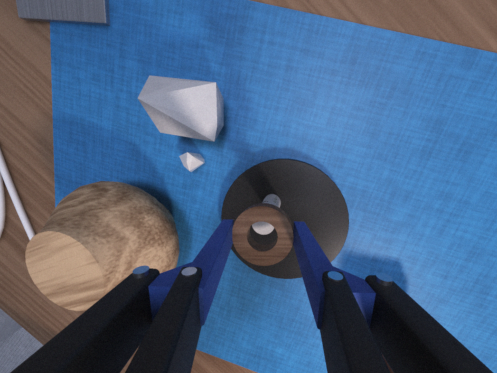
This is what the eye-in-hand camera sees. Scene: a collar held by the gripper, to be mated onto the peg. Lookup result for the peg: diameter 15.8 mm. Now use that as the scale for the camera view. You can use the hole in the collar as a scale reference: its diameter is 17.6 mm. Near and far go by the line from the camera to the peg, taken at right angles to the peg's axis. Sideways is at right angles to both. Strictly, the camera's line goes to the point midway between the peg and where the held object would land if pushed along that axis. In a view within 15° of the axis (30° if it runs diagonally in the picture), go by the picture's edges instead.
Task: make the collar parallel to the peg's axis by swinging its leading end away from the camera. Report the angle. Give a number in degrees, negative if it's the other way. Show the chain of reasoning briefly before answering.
If it were straight, the collar would be seen about 26° from end-on
It's seen about 20° from end-on
Its back end leans 26 - 20 = 6° nearer to the camera, so its leading end points further from the camera
=> -6
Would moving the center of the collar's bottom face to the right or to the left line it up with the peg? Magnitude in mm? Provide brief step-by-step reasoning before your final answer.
Leading end at [264, 231], peg at [263, 223]
Gap along the axis ≈ 12.6 mm
Pushed straight on, it lands at [267, 223]
Its miss has a component of 3.6 px to the right
Scale that way ≈ 1.5 px/mm
Offset = 3.6 / 1.5 = 2.4 mm
=> 2.4 mm left
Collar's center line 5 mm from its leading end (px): [263, 234]
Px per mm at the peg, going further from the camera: 1.4
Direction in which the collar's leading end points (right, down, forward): [0.13, -0.15, 0.98]
